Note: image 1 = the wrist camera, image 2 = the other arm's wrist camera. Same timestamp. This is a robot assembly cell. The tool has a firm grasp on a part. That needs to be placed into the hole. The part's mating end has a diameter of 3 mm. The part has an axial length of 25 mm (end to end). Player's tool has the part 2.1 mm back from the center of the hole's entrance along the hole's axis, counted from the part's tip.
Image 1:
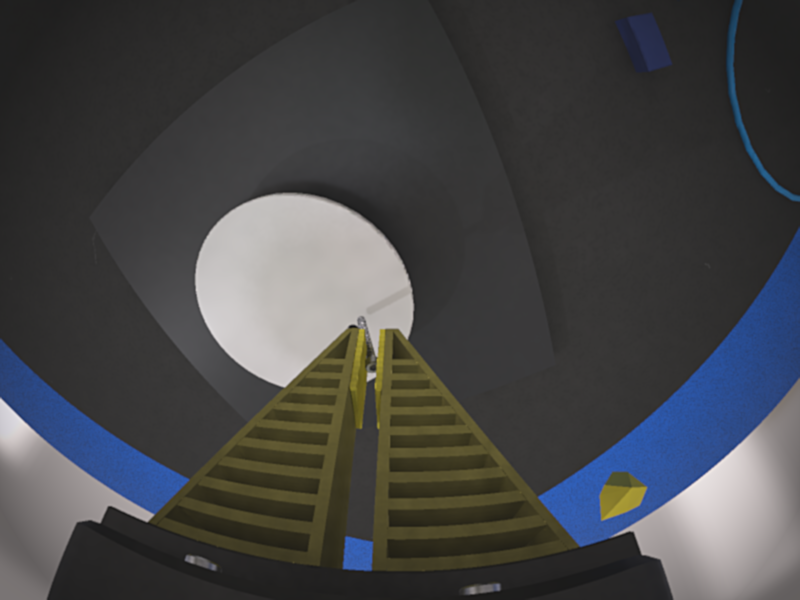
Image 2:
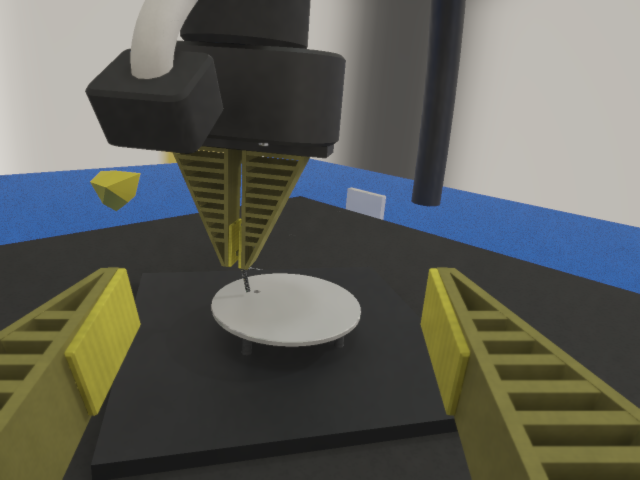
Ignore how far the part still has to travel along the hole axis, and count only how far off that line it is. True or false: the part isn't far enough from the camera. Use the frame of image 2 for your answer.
True
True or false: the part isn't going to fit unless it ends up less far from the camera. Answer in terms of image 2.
False
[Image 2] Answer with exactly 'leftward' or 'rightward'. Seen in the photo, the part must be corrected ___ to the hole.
rightward
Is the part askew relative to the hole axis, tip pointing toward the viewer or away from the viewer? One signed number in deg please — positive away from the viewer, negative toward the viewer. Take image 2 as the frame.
-5
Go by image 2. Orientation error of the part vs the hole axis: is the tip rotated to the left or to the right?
right
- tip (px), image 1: x=360, y=319
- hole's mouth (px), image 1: x=353, y=329
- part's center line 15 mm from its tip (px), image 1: x=368, y=346
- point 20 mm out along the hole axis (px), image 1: x=345, y=367
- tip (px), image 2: x=248, y=291
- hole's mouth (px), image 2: x=256, y=291
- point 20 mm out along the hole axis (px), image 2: x=258, y=259
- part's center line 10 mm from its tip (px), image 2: x=244, y=275
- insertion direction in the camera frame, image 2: [-0.07, 0.95, 0.29]
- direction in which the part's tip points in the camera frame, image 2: [0.16, 0.96, 0.24]
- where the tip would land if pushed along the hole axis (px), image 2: x=248, y=294
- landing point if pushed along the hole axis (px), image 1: x=361, y=315
